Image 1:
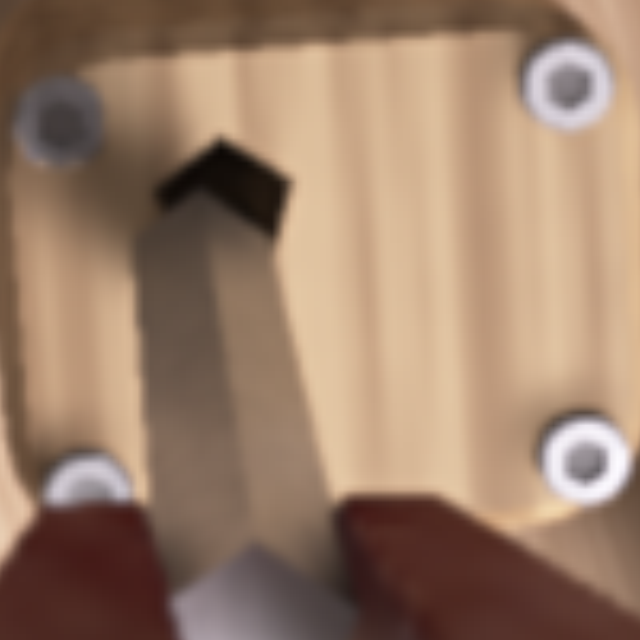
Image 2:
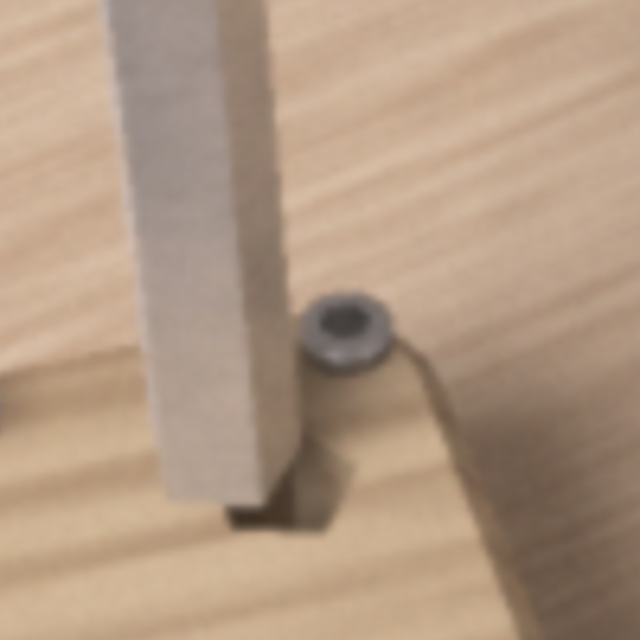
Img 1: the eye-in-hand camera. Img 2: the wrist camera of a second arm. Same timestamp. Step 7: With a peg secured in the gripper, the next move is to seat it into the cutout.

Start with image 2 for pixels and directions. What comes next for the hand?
Swing the peg's rear end 2° closer to the camera, pivoting on its tip. Twist it 3° counterclockwise, as seen from its rear end. Move the peg 4 mm right and 1 mm closer to the camera. Then guide it straight in.
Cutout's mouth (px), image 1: (224, 207)
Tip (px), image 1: (200, 261)
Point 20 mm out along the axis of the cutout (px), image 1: (251, 279)
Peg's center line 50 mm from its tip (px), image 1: (234, 491)
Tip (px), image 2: (223, 457)
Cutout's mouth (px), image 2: (283, 483)
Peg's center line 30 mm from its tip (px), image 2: (184, 81)
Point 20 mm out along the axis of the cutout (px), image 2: (266, 254)
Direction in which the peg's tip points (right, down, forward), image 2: [0.02, 0.63, 0.78]
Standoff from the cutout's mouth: 1 mm
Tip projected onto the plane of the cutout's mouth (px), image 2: (225, 471)
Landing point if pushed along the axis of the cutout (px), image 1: (198, 256)
